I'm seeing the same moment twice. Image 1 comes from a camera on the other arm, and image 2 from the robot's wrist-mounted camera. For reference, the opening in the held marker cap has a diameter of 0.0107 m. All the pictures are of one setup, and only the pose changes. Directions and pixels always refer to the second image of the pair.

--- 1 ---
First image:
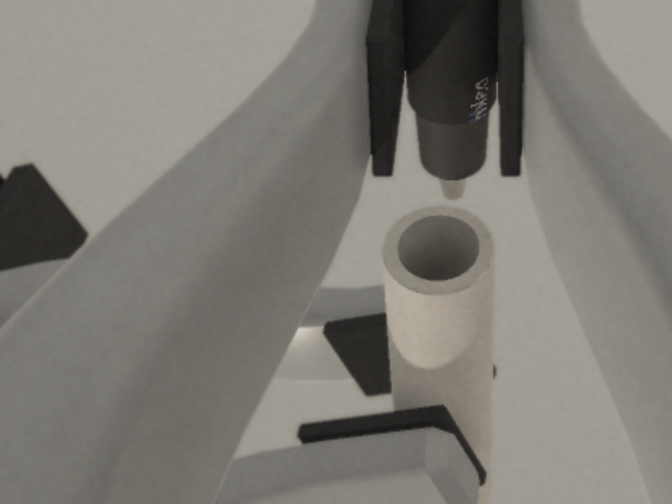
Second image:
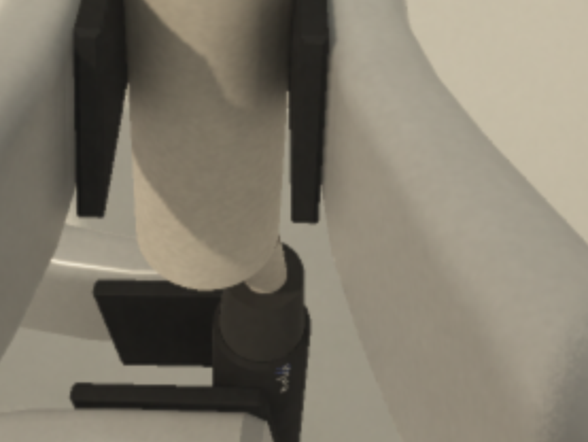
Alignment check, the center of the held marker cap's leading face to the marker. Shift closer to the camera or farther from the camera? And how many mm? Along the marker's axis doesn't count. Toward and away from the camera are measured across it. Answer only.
Farther, 1 mm

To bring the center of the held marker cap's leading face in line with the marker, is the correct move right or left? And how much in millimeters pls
Right, 6 mm

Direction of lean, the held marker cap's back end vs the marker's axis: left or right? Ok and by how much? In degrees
0°

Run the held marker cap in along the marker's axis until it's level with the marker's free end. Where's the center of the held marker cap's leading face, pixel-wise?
[207, 247]

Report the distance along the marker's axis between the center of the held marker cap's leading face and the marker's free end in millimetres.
4 mm

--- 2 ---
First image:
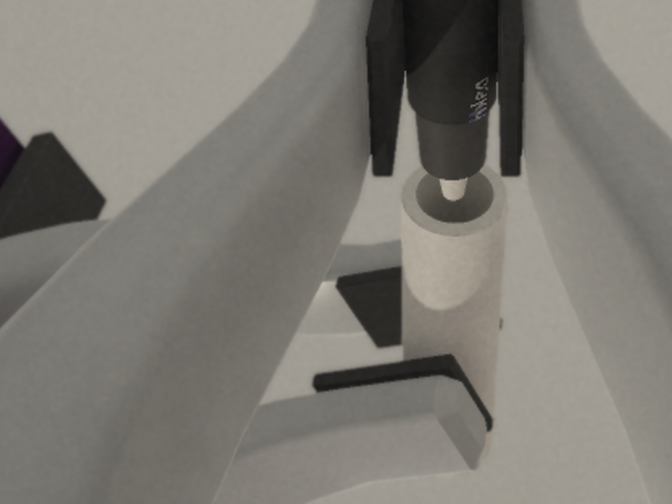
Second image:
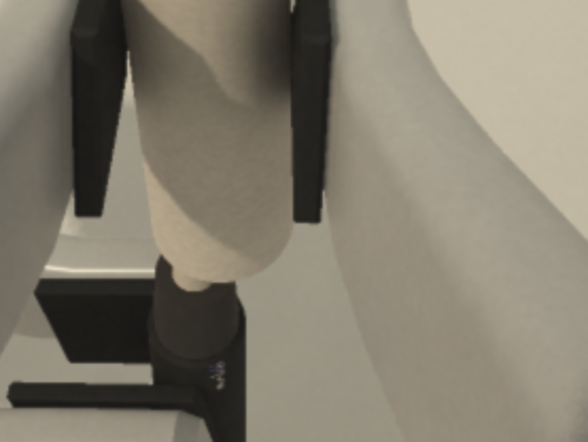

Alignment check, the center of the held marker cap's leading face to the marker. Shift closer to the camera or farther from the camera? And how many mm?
0 mm

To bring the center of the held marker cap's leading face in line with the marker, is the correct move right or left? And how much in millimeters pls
Left, 3 mm

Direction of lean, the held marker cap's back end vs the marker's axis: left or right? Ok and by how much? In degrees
Left, 2°

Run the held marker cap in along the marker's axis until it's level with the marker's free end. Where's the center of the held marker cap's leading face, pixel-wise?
[223, 239]

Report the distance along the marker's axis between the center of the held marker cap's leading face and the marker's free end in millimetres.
4 mm

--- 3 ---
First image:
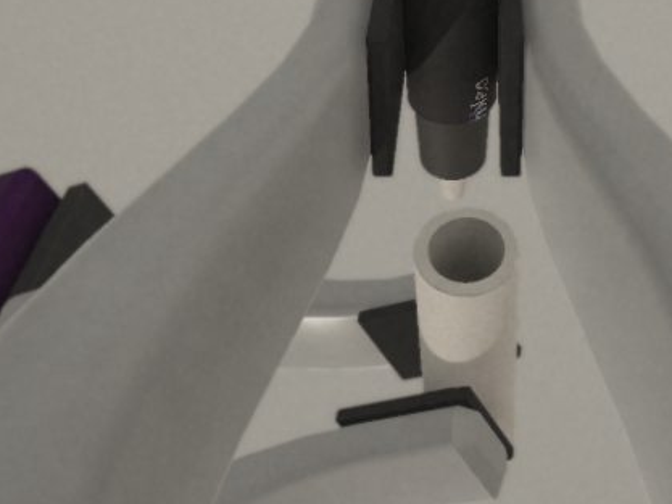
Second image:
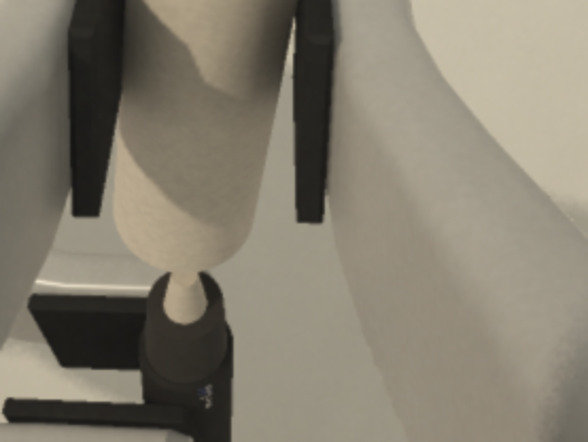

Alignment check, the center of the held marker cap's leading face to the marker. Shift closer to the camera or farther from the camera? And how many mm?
Closer, 2 mm

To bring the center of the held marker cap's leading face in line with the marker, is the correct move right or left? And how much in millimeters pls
0 mm

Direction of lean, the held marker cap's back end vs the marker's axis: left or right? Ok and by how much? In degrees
Right, 4°

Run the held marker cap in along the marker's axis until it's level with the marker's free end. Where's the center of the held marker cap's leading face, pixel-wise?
[185, 260]

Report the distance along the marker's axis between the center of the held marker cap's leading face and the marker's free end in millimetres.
11 mm

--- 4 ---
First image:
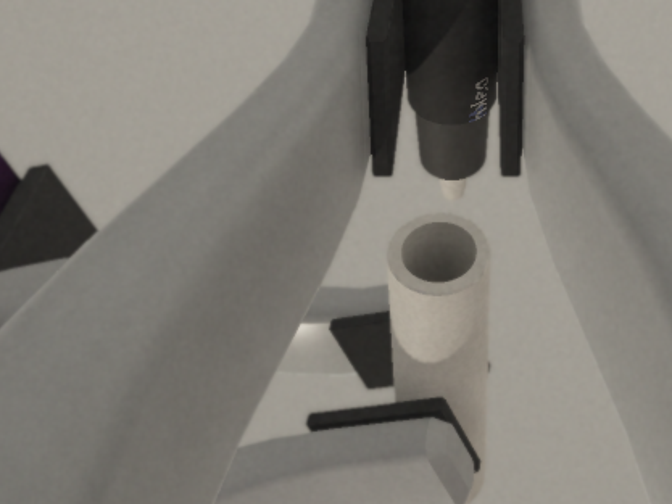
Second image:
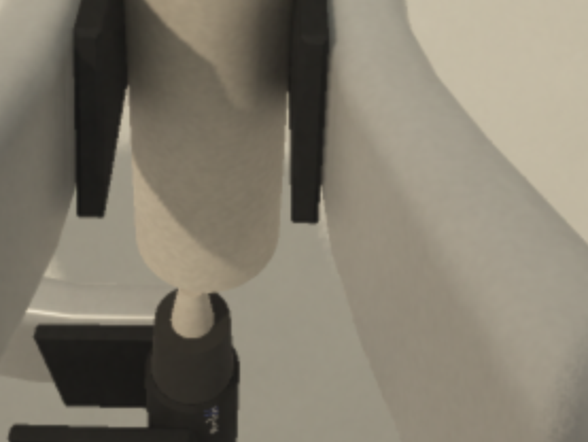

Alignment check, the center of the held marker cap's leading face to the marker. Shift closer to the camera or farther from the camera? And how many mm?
Farther, 3 mm

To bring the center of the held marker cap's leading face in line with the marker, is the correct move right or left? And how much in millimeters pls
Left, 2 mm

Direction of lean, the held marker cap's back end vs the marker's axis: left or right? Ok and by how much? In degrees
0°

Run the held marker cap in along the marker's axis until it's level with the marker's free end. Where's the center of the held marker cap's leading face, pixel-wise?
[206, 305]

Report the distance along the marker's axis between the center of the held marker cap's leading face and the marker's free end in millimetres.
14 mm
